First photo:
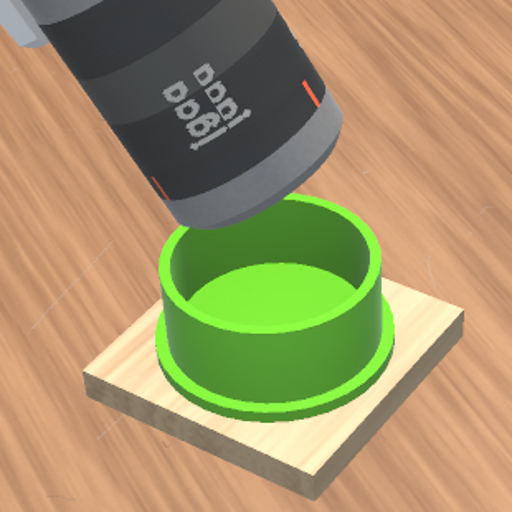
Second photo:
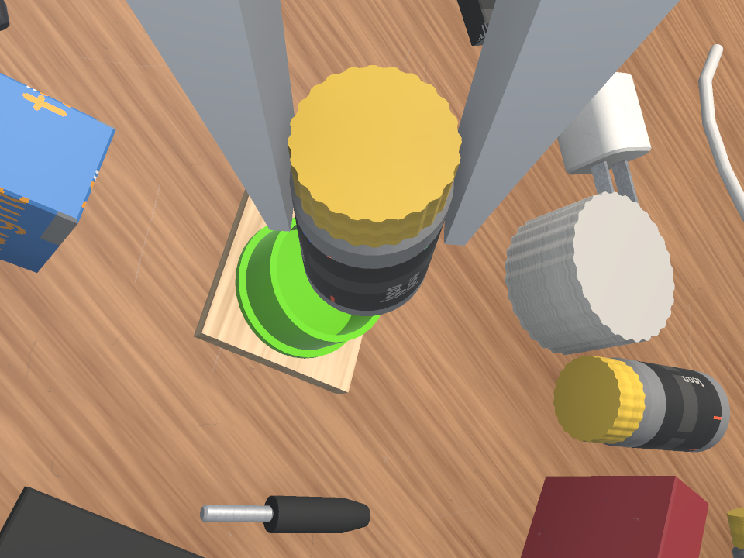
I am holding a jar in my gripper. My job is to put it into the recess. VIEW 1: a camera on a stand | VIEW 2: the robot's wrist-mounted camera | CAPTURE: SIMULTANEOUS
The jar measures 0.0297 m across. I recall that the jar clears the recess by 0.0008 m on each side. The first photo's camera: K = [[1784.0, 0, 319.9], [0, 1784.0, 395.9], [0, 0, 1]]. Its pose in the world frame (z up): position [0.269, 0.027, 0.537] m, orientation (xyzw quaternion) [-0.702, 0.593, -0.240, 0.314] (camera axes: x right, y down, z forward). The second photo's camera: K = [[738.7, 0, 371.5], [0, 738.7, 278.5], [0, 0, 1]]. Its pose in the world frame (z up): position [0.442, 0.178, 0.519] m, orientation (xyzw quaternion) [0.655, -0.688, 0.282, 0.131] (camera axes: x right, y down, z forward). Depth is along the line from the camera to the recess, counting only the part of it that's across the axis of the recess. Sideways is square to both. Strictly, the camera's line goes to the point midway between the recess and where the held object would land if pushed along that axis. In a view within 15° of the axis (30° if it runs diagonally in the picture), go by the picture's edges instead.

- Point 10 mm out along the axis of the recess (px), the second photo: (352, 265)
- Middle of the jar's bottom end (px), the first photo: (265, 175)
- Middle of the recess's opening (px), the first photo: (269, 260)
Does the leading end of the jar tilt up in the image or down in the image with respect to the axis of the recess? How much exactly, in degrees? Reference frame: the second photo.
16 deg down
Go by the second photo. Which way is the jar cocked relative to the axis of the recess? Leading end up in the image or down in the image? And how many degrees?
16 deg down
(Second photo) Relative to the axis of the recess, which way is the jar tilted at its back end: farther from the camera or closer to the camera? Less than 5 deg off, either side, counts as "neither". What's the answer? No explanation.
Closer
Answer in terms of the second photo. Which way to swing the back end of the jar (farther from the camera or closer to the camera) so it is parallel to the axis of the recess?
Farther
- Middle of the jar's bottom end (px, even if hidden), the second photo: (365, 258)
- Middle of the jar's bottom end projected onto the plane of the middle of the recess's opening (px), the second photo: (331, 272)
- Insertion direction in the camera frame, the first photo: [0.04, 0.73, 0.69]
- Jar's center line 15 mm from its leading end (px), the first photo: (210, 94)
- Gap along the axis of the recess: 15.9 mm
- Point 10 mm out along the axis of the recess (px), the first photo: (266, 208)
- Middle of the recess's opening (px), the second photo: (331, 274)
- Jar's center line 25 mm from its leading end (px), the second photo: (368, 219)
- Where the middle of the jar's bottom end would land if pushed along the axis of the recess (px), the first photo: (270, 258)
